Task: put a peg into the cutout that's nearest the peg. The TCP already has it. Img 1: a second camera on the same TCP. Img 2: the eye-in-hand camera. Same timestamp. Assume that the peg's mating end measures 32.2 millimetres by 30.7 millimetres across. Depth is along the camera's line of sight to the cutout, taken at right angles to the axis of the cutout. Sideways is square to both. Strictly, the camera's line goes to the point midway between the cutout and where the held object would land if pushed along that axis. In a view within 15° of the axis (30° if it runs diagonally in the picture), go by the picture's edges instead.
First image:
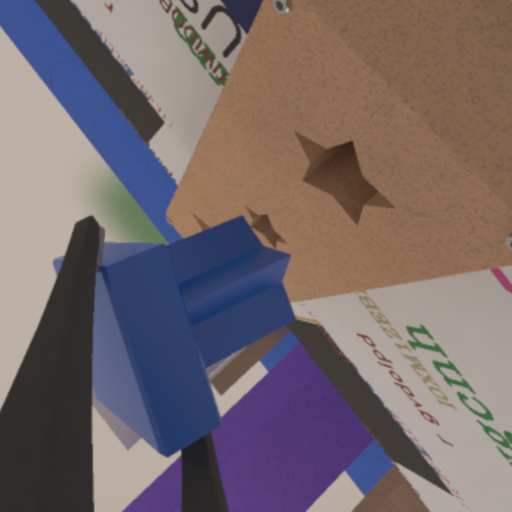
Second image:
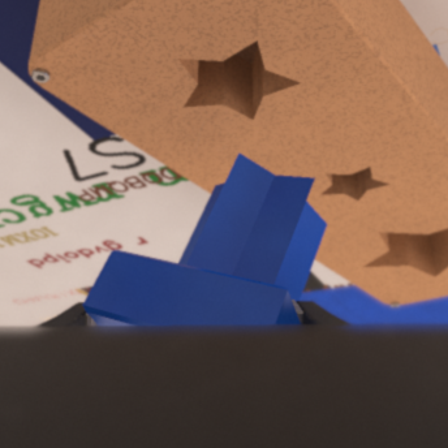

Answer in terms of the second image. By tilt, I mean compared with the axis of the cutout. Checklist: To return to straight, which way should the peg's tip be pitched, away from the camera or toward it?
The tip should be pitched 5° toward the camera.
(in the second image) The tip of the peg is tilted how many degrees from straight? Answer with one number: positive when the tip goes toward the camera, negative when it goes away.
-5°
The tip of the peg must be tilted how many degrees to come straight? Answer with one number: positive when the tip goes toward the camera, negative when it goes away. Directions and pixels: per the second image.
+5°
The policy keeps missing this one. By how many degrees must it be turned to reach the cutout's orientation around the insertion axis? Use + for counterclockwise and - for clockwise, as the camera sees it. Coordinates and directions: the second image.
19°
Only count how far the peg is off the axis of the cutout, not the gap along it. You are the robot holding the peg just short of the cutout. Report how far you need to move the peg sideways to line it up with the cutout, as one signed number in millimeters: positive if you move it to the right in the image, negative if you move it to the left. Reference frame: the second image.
-10 mm
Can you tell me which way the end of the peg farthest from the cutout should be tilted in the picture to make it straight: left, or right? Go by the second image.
Right
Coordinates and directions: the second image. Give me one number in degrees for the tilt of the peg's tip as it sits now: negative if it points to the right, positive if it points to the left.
-21°
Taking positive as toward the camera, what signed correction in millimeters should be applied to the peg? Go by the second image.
+4 mm
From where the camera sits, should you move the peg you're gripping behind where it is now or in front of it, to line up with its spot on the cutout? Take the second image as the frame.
In front
